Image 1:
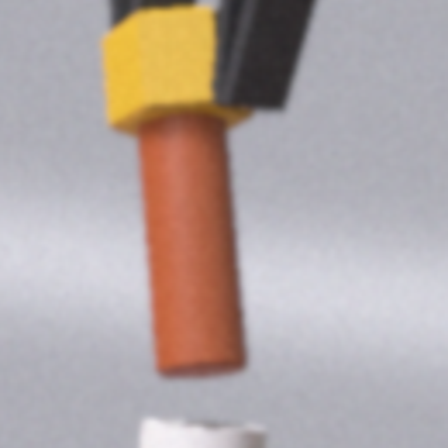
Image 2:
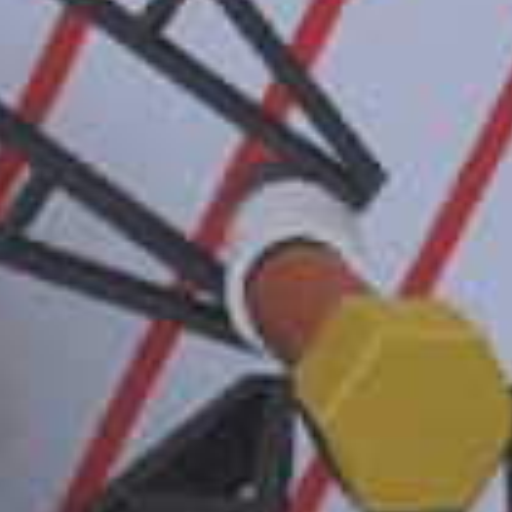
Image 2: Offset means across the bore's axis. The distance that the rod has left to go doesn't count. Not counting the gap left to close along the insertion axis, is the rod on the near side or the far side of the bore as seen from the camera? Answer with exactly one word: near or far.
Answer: near
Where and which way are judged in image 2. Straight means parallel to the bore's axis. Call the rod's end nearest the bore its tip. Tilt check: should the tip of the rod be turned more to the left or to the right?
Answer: right
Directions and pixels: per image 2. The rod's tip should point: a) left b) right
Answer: b
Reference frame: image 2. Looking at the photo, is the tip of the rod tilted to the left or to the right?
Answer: To the left.
